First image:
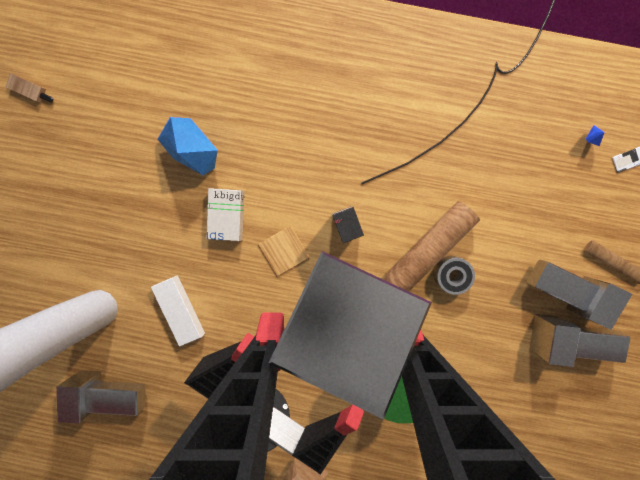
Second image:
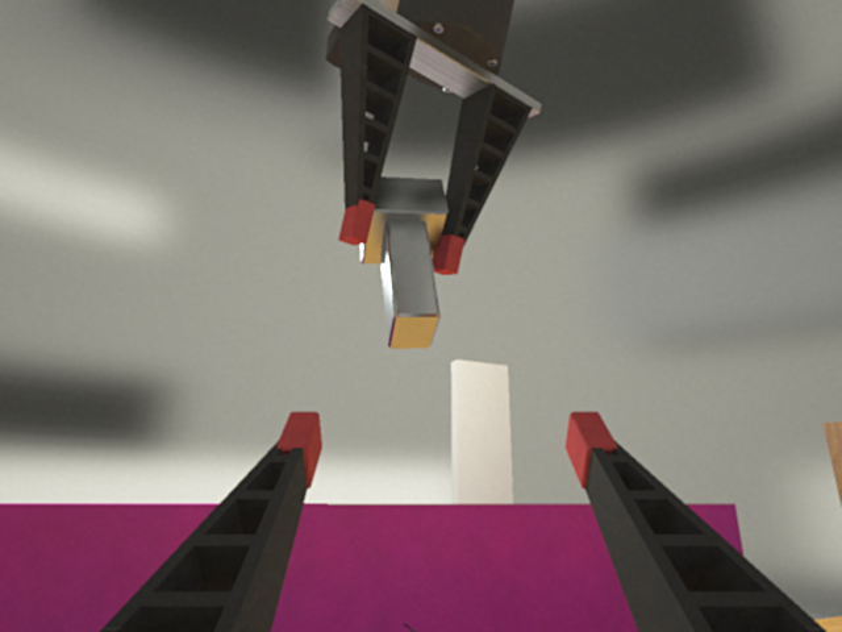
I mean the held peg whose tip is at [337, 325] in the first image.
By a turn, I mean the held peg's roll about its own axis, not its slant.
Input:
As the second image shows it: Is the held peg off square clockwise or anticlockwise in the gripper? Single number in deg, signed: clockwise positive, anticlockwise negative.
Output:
-25

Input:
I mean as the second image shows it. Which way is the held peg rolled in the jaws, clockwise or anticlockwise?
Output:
anticlockwise
